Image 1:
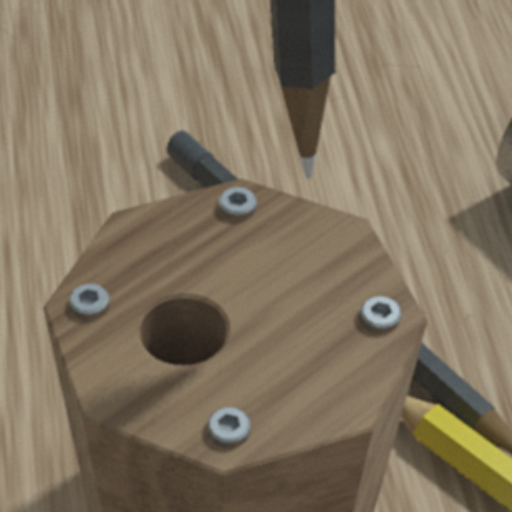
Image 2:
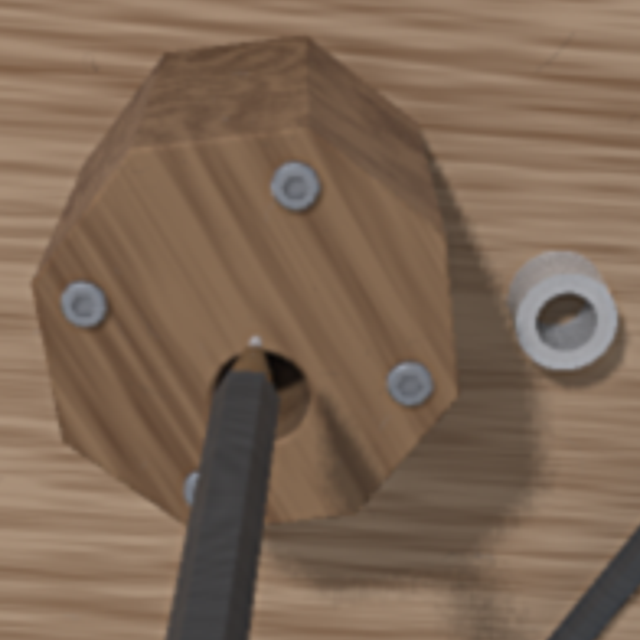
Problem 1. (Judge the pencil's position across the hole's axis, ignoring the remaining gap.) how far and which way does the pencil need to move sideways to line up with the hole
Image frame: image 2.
1.1 mm right
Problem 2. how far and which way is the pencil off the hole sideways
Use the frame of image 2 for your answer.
1.1 mm left
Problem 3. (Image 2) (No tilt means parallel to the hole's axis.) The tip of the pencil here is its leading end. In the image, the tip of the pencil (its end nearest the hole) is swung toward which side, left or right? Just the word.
right
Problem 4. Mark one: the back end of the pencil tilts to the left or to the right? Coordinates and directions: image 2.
left
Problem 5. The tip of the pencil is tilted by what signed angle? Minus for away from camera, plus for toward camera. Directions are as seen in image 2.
+6°
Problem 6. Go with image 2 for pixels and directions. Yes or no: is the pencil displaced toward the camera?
Yes
